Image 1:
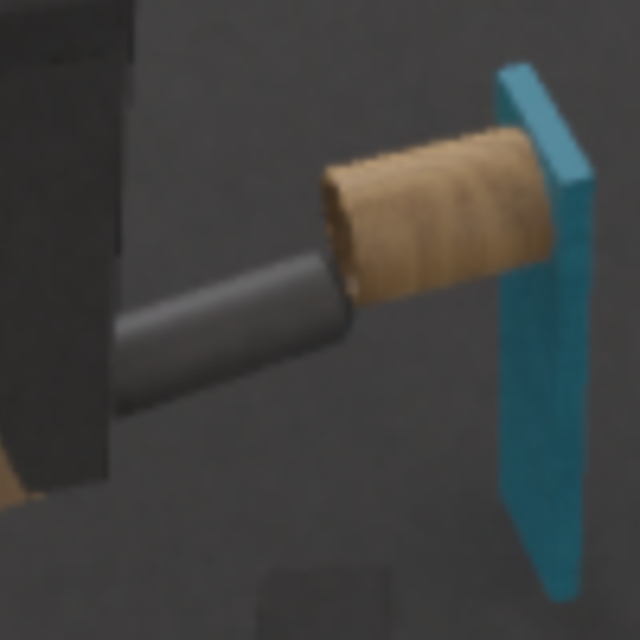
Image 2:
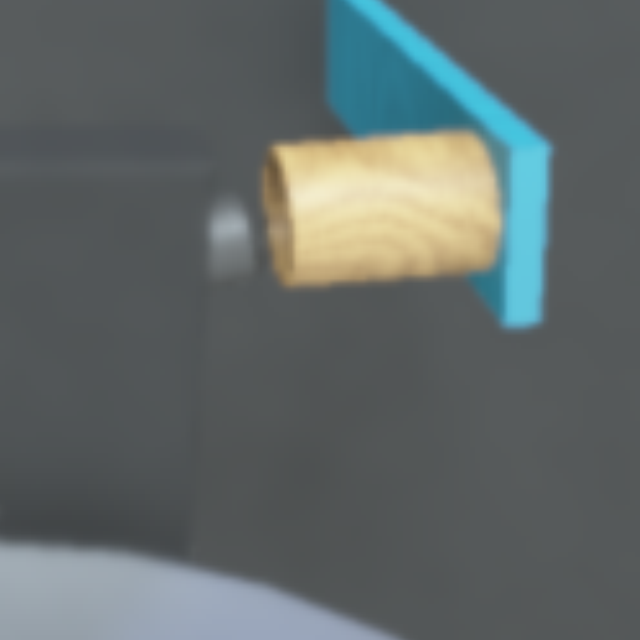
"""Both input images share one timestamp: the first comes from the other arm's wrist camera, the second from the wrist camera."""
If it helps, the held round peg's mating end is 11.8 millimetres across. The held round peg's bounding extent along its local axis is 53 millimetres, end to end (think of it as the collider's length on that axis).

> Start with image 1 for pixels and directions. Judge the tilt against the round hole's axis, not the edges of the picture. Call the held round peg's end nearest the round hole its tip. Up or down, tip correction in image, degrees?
Down 5°
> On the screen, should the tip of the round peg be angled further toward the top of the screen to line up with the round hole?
No
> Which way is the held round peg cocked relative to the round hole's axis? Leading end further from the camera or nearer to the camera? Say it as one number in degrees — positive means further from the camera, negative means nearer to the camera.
5
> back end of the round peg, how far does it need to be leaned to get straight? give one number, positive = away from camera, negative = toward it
+5°
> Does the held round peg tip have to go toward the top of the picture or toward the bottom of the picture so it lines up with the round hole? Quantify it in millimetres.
6.3 mm up
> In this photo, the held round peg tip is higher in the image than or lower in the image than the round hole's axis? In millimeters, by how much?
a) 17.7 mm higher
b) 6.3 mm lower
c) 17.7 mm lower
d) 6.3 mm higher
b
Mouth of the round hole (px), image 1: (341, 239)
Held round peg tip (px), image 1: (340, 292)
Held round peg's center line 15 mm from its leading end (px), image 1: (228, 330)
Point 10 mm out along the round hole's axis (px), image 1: (264, 258)
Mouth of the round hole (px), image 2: (278, 215)
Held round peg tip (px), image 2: (258, 233)
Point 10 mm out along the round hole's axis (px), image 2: (199, 221)
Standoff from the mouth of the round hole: 1.7 mm
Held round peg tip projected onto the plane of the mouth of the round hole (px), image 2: (270, 232)
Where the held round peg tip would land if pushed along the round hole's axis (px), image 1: (353, 288)
